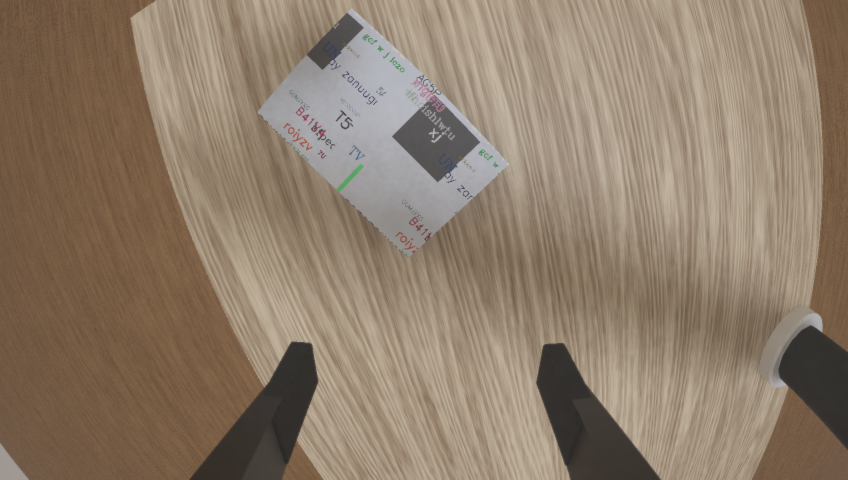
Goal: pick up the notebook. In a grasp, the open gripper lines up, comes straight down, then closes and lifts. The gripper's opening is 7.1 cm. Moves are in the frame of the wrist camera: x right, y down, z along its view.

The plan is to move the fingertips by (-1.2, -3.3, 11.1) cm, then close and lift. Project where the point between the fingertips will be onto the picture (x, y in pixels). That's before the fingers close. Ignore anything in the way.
(405, 251)

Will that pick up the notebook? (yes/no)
no

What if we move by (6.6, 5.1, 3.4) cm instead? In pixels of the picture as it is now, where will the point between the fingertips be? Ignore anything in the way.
(573, 440)

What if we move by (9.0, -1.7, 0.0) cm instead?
(681, 303)

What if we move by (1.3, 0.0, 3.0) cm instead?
(461, 342)

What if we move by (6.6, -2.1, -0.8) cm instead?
(639, 298)

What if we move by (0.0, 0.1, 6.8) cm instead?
(426, 323)

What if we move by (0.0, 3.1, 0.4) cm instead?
(427, 445)

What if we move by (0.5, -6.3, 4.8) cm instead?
(437, 184)

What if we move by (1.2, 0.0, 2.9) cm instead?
(457, 342)
